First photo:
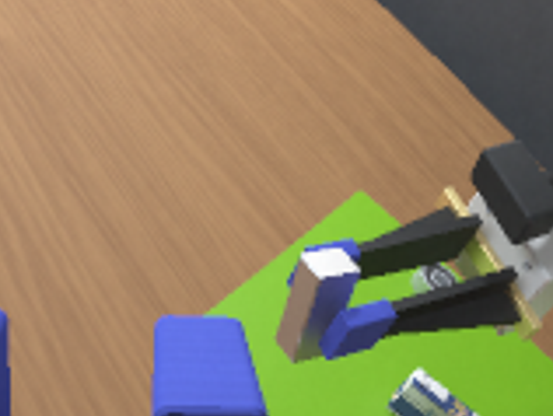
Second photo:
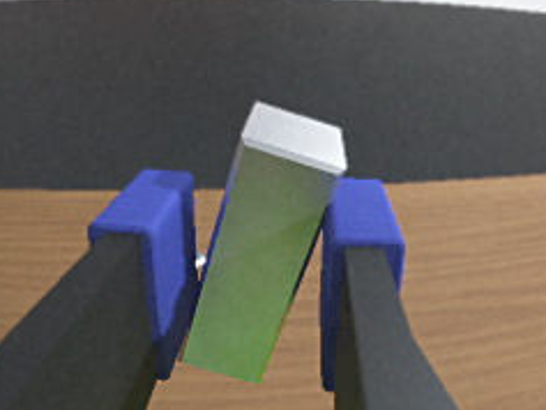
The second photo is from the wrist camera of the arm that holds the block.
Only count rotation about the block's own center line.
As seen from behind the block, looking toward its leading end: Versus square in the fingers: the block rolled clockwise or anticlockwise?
Clockwise
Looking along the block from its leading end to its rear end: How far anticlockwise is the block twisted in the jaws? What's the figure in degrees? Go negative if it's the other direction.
16
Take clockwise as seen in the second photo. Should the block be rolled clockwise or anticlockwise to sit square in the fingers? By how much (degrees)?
Anticlockwise, 16°
